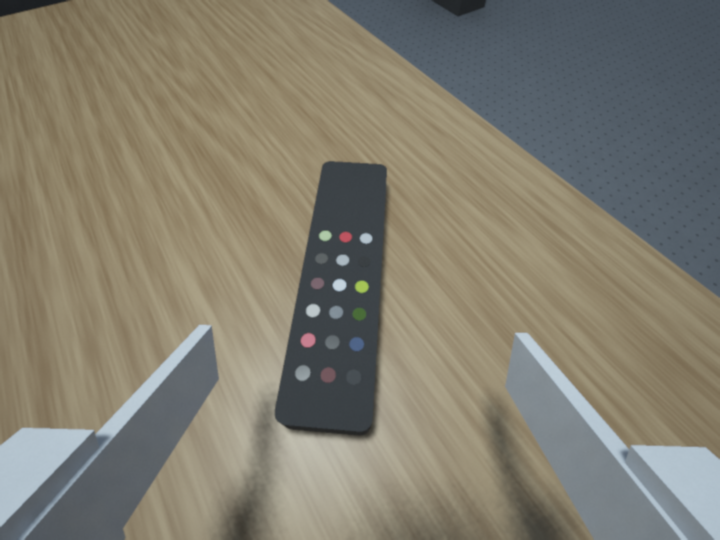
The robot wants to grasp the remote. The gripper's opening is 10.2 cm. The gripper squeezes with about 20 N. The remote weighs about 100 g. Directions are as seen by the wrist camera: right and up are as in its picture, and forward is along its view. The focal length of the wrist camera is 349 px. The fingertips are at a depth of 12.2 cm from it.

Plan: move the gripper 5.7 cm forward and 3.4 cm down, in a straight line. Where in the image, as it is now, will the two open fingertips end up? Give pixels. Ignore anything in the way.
[261, 391] and [460, 397]

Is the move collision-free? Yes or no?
No
